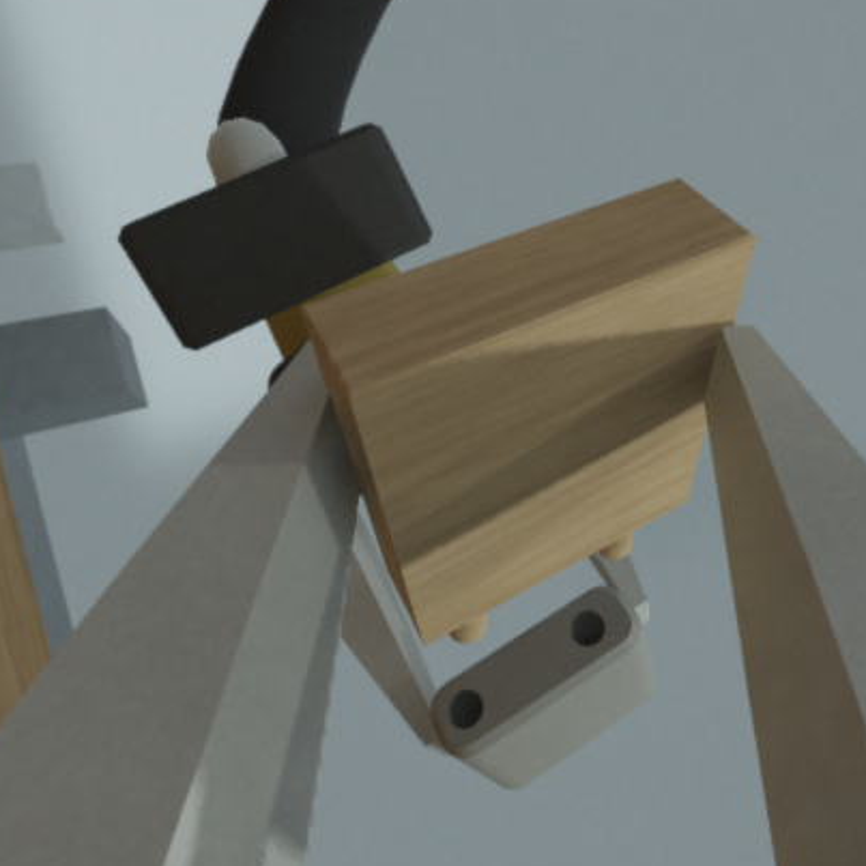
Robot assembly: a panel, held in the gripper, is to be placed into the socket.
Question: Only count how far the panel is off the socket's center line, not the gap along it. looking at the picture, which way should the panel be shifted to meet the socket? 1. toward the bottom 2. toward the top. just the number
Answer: 1
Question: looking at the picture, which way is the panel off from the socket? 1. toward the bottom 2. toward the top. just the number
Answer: 2
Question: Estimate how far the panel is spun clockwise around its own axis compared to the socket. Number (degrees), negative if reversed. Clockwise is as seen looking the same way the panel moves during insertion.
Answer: -1
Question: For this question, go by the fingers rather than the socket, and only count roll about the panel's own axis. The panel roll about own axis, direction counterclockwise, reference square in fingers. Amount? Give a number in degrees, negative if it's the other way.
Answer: +30
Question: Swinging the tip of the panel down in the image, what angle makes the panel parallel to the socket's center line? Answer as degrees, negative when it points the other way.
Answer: -6
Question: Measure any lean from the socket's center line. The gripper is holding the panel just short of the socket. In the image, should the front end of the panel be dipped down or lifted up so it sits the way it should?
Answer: up
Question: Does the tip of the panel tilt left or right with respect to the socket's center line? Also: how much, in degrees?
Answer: 11° left
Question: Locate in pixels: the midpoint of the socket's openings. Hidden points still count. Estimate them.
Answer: [527, 667]
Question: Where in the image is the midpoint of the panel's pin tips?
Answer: [542, 582]
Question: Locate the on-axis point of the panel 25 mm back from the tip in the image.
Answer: [542, 503]
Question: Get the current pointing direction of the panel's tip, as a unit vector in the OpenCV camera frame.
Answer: [-0.02, 0.68, 0.74]
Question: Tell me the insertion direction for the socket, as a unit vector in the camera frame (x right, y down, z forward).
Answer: [0.16, 0.59, 0.79]
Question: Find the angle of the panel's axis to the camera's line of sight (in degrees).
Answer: 27
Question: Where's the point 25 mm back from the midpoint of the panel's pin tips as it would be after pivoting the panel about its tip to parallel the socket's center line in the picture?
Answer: [510, 519]
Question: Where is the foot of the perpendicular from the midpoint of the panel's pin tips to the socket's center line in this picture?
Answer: [489, 617]
